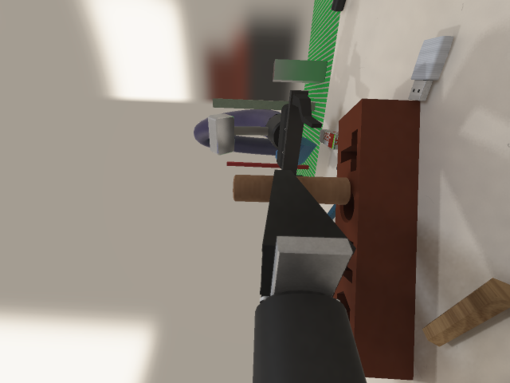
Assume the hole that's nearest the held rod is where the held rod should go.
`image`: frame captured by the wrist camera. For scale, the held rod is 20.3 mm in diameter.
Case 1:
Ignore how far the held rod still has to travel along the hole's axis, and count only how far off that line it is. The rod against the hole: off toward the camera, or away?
toward the camera
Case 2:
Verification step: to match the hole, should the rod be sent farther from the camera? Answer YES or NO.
YES
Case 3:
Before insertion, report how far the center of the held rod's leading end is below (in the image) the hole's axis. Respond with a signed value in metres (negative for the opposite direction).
-0.0106
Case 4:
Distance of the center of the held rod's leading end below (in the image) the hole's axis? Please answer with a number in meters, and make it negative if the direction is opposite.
-0.0106
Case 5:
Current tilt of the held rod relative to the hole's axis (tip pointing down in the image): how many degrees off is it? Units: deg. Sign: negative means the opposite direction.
-1.0
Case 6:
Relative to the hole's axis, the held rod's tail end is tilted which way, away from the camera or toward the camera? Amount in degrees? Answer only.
Away, 0.2°
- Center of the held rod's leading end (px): (346, 191)
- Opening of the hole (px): (346, 205)
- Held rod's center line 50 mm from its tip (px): (279, 189)
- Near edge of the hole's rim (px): (352, 206)
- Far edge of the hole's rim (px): (340, 204)
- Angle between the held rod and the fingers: 90.0°
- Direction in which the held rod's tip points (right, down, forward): [1.00, 0.03, -0.02]
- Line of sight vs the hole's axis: 67.9°
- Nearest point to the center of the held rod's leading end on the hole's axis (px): (344, 205)
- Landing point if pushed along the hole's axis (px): (348, 191)
